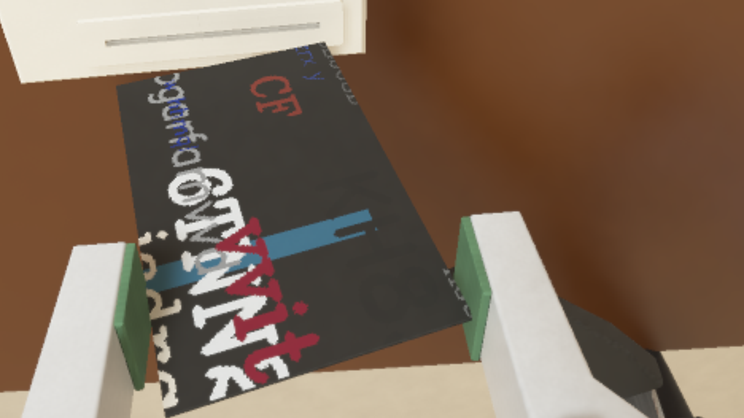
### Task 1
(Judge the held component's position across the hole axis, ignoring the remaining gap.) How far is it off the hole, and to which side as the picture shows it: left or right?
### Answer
2 mm to the right
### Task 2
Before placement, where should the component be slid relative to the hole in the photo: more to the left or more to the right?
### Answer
It should be slid more to the left.
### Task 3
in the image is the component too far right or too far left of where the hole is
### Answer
too far right
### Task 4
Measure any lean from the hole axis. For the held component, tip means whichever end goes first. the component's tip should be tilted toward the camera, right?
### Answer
yes
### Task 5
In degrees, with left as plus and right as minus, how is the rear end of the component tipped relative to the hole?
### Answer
-11.0°
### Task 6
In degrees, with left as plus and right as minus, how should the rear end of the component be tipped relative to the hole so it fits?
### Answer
+11.0°
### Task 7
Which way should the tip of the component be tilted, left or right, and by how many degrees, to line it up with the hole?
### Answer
Right, 11.0 degrees
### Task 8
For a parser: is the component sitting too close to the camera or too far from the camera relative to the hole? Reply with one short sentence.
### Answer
It is too far from the camera.
